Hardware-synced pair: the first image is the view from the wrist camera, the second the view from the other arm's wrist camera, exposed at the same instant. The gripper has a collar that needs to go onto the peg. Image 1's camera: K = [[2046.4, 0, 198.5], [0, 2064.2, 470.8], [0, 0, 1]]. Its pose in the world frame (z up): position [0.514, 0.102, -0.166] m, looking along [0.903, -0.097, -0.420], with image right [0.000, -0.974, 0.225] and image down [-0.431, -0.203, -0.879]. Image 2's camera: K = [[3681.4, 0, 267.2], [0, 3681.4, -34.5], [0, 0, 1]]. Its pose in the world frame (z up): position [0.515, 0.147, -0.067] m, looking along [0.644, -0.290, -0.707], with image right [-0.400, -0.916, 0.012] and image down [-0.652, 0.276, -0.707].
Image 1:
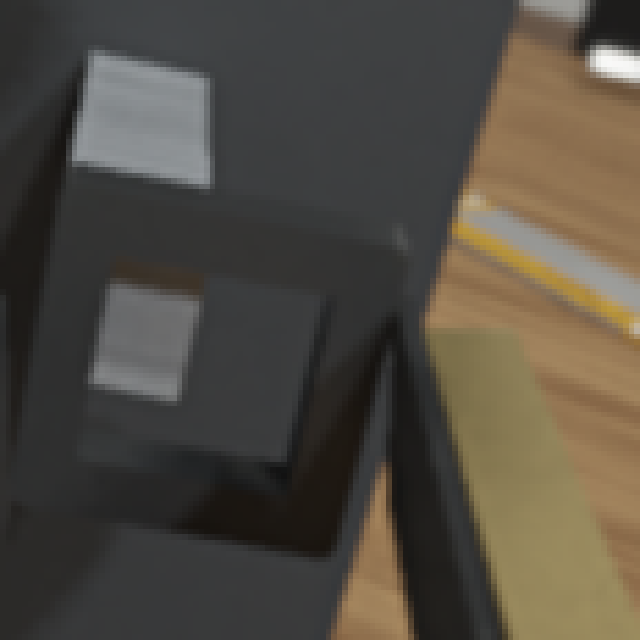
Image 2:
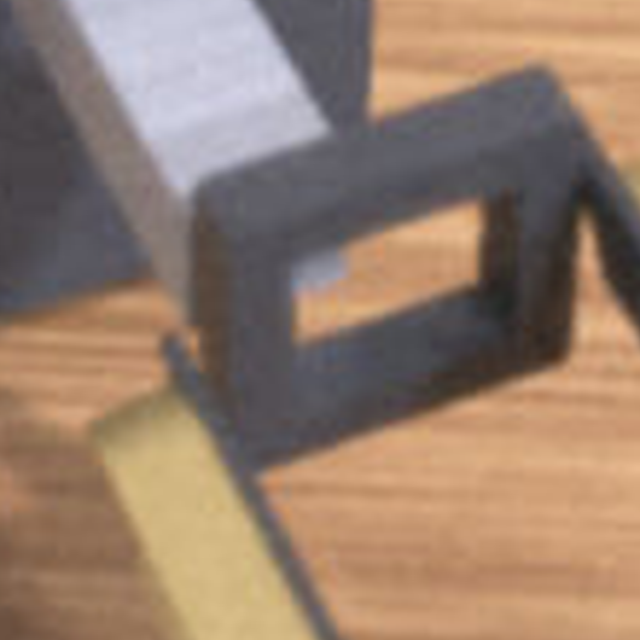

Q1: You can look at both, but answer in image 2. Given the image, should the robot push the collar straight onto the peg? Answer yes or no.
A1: No. Shift the collar 4.7 mm to the left and 2.2 mm toward the viewer. Then guide it straight on.
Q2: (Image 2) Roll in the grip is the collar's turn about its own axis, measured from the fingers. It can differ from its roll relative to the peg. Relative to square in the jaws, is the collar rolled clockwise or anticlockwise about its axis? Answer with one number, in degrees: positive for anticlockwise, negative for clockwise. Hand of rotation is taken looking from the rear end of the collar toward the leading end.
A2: -11
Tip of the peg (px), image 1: (118, 316)
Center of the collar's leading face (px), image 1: (203, 349)
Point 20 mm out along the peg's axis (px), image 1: (104, 465)
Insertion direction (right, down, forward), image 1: [0.00, -0.43, 0.90]
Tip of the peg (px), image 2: (268, 250)
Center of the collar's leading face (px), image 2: (370, 241)
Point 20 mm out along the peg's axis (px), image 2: (439, 549)
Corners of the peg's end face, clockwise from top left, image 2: (187, 218), (350, 166), (345, 280), (188, 332)
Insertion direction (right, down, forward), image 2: [-0.40, -0.65, 0.64]
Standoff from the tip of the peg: 1.2 mm
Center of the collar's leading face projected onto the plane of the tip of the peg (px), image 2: (361, 225)
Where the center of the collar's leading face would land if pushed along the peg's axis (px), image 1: (203, 342)
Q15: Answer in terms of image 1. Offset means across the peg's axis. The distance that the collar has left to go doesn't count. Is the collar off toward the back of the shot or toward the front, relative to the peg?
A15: Toward the back
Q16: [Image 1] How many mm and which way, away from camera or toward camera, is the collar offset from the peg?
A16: 1.3 mm away from the camera.
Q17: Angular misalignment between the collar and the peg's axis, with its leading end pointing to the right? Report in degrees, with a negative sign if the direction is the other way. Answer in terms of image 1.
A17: 0
